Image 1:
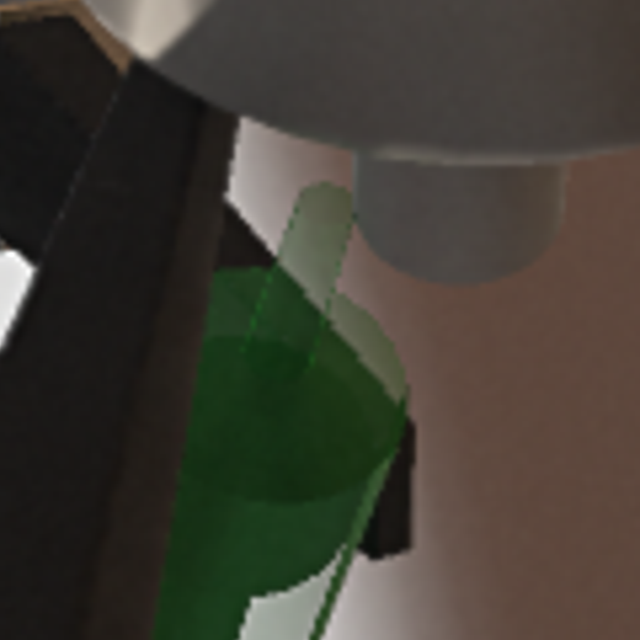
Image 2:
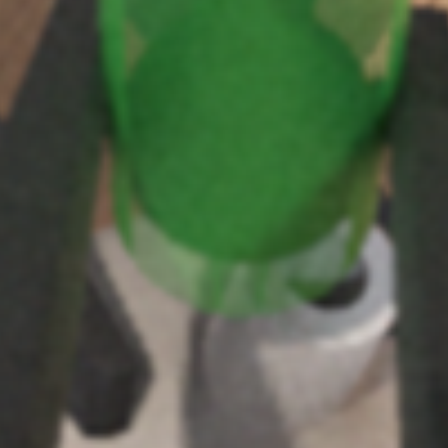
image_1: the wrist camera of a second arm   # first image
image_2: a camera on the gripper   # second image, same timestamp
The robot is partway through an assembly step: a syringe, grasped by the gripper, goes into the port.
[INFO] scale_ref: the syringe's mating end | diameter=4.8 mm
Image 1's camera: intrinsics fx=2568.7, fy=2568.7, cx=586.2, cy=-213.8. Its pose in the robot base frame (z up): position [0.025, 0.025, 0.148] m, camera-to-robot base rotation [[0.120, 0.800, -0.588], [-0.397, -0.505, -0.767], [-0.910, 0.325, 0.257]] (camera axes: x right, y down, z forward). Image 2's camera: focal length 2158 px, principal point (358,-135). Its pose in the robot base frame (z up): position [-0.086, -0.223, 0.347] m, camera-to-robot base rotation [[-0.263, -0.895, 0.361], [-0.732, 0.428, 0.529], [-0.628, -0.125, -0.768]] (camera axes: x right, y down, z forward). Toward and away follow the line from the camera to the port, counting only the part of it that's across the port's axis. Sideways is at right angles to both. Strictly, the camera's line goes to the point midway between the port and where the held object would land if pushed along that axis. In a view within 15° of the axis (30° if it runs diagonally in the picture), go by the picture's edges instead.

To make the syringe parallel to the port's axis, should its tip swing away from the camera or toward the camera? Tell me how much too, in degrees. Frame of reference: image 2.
toward, 9°
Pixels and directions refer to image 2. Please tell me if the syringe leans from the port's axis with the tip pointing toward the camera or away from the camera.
away
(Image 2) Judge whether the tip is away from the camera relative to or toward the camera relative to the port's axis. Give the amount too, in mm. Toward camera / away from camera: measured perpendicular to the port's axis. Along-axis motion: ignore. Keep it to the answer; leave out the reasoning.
toward, 6.5 mm
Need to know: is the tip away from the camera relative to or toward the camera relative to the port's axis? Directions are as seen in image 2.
toward
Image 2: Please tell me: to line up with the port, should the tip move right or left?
right
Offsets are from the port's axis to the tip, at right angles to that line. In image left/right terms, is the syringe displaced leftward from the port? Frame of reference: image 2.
Yes
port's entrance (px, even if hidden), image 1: (458,206)
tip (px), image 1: (327,204)
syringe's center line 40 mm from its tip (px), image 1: (209,561)
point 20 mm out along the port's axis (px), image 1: (449,397)
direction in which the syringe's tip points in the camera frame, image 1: [0.28, -0.75, -0.60]
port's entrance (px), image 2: (325,270)
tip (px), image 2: (239,298)
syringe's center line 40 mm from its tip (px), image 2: (252,41)
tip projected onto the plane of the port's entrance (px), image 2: (237,301)
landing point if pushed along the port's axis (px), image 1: (327,199)
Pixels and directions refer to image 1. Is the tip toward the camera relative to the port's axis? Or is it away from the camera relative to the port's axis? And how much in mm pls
away, 0.5 mm
